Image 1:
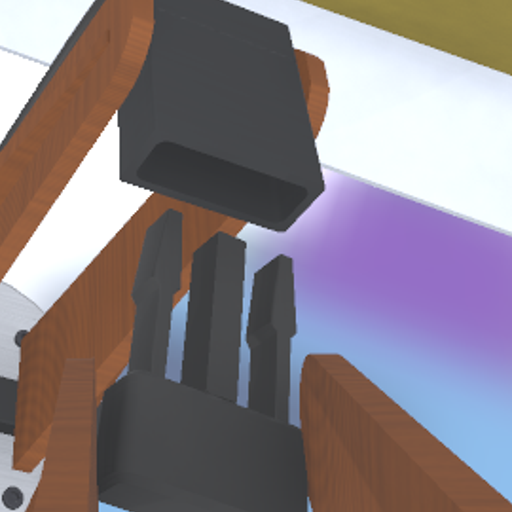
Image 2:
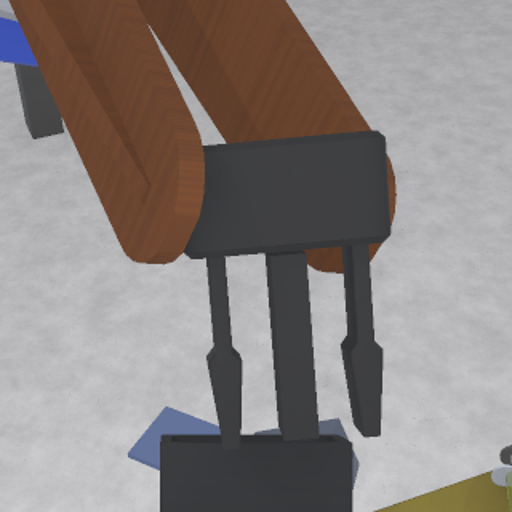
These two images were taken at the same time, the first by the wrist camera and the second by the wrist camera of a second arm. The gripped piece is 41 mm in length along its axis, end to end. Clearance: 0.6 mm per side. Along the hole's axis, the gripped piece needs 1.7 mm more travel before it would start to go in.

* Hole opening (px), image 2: (253, 438)
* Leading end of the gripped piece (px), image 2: (298, 435)
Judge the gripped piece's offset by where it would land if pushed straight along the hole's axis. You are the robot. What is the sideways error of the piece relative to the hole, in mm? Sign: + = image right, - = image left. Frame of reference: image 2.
+6.6 mm
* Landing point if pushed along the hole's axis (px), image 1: (218, 236)
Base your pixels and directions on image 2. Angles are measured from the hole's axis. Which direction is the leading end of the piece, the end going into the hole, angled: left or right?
right
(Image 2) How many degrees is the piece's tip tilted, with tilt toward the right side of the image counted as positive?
4°
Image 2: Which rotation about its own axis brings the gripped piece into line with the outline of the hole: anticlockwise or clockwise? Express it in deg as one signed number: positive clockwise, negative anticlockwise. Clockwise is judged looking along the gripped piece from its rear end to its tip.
-1
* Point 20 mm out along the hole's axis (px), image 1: (238, 297)
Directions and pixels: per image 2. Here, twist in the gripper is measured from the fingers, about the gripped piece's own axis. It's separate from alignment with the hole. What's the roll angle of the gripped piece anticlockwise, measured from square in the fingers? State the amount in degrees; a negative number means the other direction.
-27
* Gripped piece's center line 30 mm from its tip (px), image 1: (204, 435)
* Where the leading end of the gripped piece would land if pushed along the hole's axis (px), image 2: (298, 447)
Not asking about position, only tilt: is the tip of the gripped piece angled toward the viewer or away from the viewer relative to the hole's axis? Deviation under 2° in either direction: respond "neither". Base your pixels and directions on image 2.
Away
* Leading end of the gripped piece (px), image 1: (219, 244)
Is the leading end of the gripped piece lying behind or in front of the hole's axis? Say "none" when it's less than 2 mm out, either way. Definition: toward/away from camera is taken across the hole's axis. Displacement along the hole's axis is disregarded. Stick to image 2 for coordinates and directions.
In front
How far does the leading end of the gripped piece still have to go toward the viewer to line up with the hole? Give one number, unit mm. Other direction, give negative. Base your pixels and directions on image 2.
-10.0
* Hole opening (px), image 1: (223, 183)
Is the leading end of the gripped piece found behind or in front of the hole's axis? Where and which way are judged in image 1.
Behind
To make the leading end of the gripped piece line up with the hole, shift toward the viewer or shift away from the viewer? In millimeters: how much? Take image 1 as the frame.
Toward, 11.9 mm
